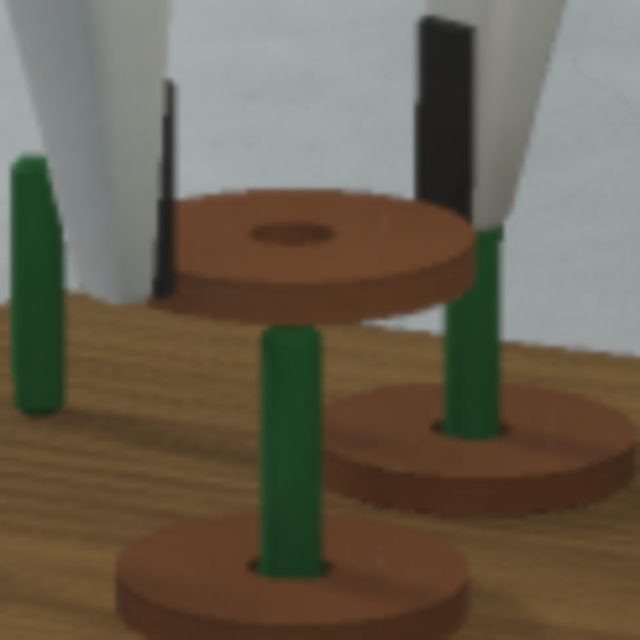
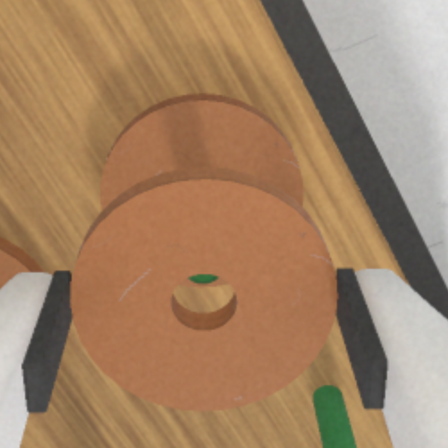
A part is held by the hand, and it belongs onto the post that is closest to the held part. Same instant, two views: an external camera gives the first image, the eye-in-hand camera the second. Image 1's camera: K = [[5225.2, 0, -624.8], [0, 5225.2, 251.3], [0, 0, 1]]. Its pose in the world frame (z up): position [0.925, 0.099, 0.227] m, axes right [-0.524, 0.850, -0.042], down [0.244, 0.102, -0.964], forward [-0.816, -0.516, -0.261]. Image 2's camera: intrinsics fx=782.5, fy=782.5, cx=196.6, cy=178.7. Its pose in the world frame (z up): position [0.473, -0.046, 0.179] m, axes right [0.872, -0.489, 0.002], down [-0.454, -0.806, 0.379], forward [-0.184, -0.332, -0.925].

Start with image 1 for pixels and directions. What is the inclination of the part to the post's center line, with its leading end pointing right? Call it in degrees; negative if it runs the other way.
0

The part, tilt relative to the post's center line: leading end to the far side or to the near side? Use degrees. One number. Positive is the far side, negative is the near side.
0
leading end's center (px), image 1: (293, 277)
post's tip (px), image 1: (291, 324)
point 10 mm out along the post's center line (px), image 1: (292, 228)
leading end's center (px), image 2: (203, 285)
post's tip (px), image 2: (203, 269)
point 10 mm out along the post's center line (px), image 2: (204, 306)
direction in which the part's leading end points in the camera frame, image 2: [-0.01, -0.38, 0.93]
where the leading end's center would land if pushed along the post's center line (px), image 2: (203, 268)
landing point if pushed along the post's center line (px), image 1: (293, 324)
